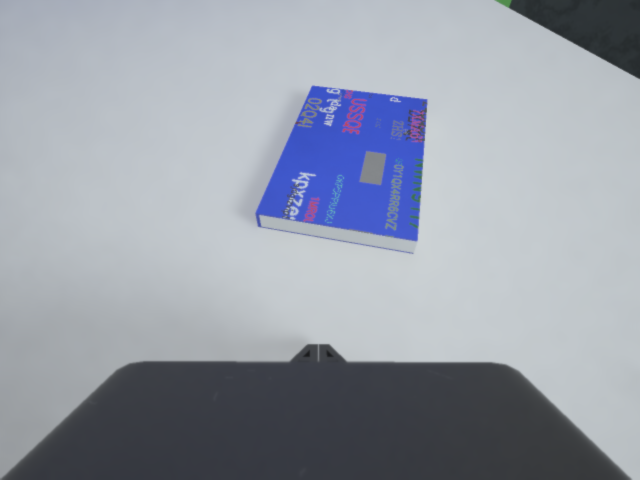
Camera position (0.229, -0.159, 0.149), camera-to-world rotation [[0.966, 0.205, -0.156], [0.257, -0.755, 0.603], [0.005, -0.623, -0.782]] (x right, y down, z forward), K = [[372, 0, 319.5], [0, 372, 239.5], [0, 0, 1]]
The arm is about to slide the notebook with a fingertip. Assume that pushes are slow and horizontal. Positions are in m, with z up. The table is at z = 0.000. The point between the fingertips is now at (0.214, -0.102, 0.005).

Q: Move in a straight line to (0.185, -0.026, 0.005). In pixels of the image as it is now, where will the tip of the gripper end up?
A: (303, 203)

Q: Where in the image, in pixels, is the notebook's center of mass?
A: (353, 154)

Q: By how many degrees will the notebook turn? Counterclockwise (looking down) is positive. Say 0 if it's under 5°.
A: -7
